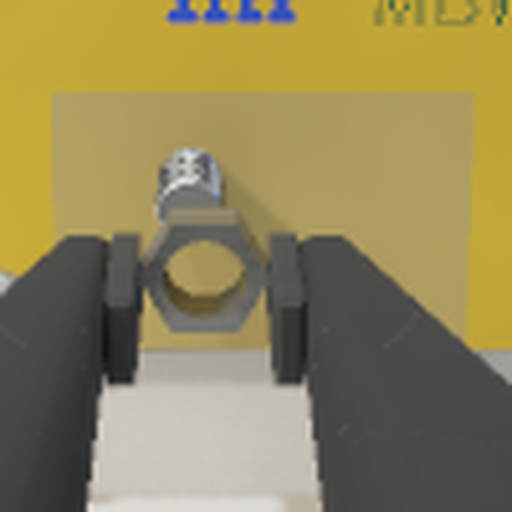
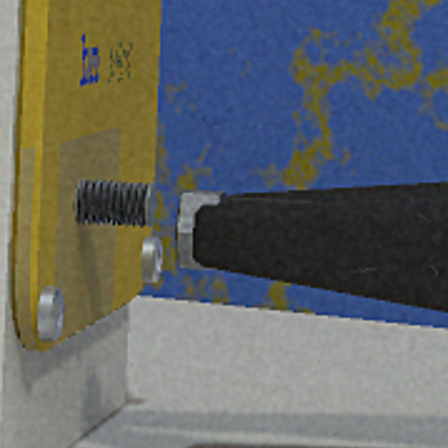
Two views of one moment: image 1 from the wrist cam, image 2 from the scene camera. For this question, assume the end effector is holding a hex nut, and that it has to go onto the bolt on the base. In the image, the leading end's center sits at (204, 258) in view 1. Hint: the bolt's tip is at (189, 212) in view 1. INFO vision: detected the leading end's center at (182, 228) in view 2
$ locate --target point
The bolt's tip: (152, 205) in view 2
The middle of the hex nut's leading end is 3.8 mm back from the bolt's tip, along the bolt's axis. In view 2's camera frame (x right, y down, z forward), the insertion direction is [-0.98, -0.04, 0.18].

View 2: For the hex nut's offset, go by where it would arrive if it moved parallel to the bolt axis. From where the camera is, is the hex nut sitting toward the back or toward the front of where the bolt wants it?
back

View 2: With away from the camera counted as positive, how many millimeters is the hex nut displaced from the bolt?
1.7 mm

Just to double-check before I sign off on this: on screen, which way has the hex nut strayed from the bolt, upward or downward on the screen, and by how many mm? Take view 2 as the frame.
Downward, 2.7 mm

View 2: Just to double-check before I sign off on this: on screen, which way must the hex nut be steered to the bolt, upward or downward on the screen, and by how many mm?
Upward, 2.7 mm

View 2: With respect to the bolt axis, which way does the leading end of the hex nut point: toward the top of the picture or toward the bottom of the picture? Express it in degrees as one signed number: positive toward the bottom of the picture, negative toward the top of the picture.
0

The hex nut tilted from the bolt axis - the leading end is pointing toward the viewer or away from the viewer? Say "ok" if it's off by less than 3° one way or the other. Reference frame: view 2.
ok

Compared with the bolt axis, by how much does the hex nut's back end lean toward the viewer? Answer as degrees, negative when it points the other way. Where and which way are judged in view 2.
0

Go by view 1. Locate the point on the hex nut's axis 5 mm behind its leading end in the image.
(204, 280)

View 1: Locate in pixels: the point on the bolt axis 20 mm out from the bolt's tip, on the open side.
(186, 300)

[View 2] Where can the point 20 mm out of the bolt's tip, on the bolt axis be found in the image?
(306, 214)

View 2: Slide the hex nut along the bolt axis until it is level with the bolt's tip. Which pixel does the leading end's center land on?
(153, 226)

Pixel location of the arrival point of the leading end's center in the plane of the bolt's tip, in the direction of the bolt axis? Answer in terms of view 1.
(204, 242)
